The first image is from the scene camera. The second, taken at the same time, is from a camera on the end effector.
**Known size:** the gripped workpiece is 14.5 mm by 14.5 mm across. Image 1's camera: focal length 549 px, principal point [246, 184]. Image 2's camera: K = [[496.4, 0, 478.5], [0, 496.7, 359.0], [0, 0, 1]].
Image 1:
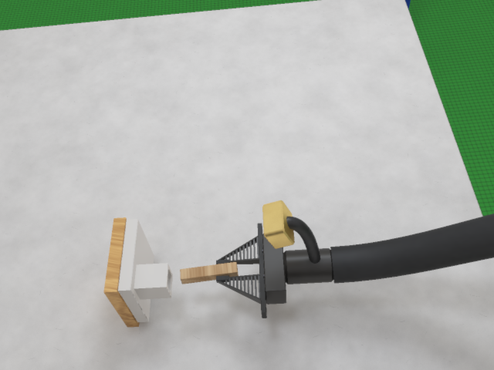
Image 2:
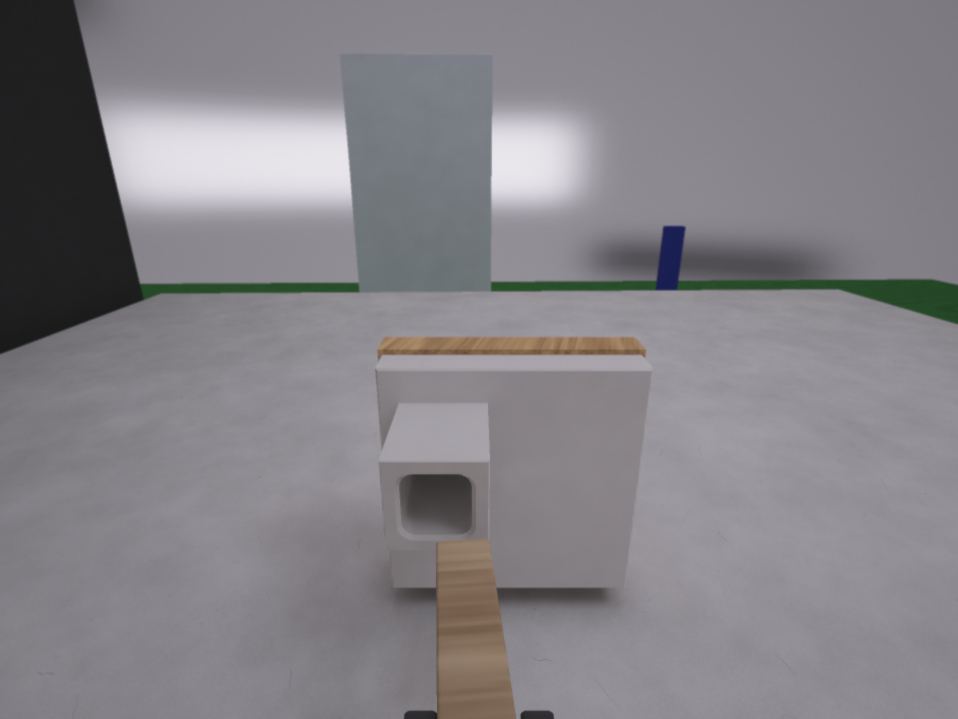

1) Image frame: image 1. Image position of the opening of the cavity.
[169, 280]

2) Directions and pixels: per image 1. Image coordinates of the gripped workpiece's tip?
[181, 276]

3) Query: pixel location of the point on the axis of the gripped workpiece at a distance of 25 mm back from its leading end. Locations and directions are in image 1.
[200, 274]

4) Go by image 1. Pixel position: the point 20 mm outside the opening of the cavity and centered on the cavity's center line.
[185, 279]

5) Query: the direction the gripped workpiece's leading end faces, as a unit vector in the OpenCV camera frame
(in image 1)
[-0.99, 0.13, -0.01]

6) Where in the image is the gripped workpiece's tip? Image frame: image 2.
[462, 559]

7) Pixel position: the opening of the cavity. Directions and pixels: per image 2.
[435, 507]

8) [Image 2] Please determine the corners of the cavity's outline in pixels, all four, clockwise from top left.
[397, 476], [471, 476], [472, 537], [401, 537]

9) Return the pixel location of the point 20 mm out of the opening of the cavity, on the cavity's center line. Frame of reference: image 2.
[429, 556]

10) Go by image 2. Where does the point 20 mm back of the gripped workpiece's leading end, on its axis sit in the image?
[467, 619]

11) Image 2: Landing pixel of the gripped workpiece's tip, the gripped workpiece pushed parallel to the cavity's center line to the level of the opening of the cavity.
[464, 530]

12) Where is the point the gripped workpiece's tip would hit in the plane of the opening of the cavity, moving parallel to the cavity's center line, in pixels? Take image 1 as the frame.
[171, 277]

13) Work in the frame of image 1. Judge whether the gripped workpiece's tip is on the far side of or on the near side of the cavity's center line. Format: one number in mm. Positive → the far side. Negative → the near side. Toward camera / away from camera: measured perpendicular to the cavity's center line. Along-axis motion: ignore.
+11

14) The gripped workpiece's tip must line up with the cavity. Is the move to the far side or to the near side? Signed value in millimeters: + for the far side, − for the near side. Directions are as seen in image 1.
-11

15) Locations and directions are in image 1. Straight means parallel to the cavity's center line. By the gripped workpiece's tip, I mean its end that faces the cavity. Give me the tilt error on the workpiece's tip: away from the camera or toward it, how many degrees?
Toward the camera, 2.4°

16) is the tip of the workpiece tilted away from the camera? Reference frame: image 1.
no

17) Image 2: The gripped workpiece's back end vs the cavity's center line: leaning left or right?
right

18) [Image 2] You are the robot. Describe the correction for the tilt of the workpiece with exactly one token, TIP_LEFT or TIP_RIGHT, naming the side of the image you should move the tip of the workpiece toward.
TIP_RIGHT
